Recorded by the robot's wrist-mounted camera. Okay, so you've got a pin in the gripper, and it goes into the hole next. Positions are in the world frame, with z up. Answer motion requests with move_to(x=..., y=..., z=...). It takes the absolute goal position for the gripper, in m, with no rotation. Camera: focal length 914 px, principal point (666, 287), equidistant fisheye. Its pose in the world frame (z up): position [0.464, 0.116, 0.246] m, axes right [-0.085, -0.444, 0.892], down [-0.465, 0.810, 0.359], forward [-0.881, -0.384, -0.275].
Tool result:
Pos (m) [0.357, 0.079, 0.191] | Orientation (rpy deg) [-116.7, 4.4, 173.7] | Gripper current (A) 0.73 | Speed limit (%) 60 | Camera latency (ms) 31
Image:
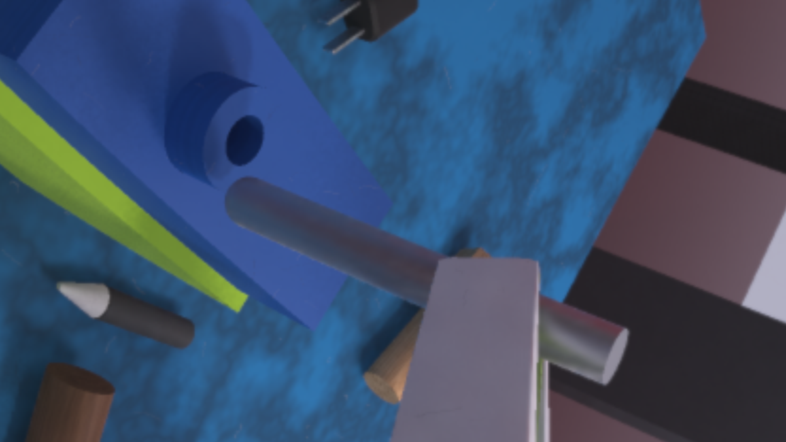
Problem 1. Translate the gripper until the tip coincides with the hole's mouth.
move_to(x=0.359, y=0.070, z=0.188)
